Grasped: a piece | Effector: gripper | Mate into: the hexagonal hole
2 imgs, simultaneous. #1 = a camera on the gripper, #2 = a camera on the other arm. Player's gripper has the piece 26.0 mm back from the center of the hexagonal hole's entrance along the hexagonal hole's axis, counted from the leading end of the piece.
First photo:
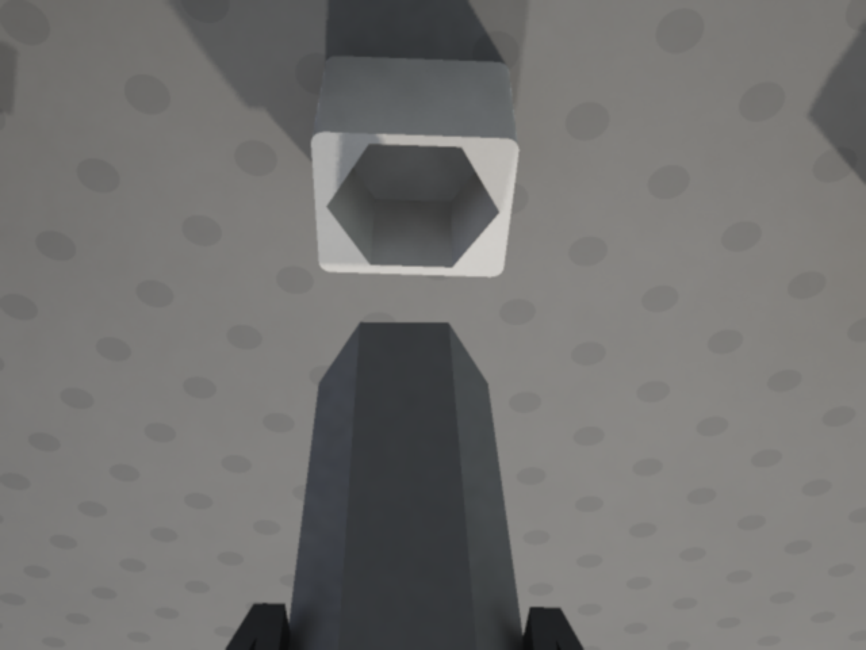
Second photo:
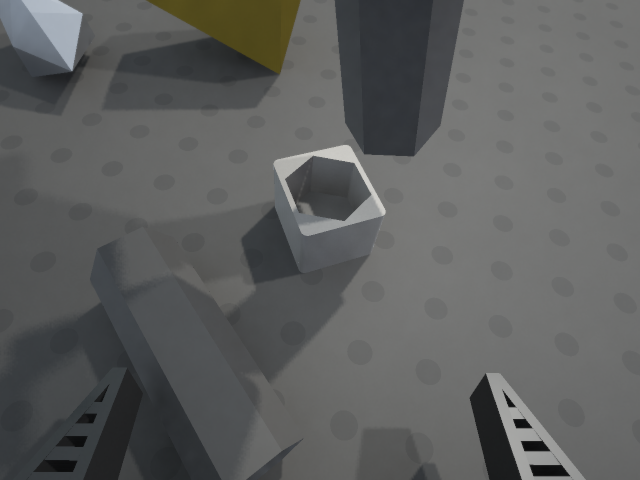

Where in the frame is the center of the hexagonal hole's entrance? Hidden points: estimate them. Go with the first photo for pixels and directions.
(413, 209)

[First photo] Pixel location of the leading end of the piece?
(403, 383)

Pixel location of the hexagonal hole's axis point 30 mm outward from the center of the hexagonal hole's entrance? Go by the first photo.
(410, 322)

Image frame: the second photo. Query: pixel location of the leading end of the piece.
(391, 124)

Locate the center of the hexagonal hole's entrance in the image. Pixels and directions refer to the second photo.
(328, 186)

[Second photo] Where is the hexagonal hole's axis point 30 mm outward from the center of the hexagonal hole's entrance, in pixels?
(336, 124)

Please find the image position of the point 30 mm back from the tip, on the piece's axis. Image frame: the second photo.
(395, 40)

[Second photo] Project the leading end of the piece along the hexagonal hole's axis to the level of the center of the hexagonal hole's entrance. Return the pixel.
(376, 176)

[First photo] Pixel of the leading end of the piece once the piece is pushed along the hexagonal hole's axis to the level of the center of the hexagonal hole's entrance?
(406, 287)

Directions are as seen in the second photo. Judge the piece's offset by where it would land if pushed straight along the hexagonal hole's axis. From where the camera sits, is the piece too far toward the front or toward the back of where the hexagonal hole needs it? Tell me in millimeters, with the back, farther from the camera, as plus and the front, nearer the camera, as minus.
+9.7 mm

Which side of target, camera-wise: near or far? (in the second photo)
Far.

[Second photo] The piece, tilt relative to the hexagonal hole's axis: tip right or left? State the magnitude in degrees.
Right, 10 degrees

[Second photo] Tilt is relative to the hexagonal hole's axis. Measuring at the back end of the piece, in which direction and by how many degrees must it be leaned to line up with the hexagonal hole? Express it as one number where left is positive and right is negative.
-10°

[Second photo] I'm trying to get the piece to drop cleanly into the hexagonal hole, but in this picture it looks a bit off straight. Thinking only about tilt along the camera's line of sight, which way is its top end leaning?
Toward the camera

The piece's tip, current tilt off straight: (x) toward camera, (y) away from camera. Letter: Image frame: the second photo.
y
